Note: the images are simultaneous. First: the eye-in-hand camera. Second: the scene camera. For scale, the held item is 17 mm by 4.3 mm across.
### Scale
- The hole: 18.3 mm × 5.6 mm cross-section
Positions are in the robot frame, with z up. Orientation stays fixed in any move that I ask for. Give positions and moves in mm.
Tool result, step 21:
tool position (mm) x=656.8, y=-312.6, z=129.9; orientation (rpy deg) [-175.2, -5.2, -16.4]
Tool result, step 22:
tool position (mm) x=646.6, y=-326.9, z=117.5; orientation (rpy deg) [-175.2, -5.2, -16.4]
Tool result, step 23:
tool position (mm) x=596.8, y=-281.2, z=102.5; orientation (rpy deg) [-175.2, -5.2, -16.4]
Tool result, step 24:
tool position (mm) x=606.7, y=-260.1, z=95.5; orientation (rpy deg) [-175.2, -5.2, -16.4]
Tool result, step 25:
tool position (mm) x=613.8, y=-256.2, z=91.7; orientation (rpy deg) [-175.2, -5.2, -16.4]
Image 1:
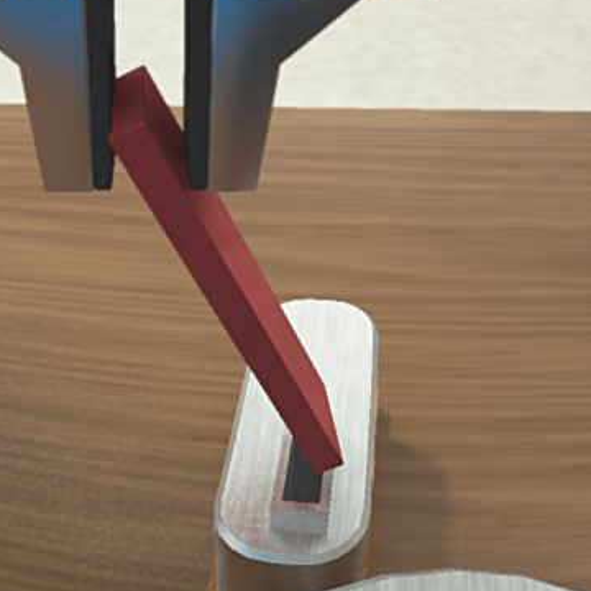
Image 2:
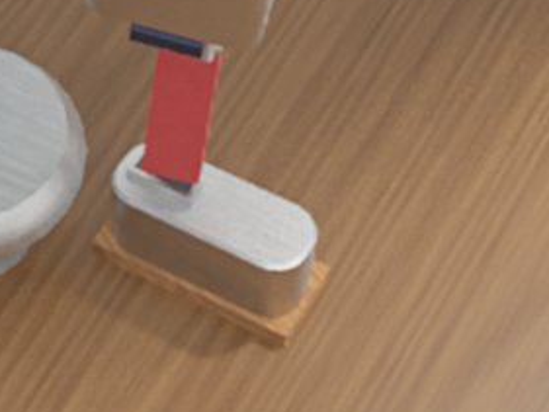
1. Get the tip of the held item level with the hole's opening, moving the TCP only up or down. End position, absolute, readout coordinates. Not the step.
x=613.8, y=-256.2, z=88.2
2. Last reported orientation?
[-175.2, -5.2, -16.4]
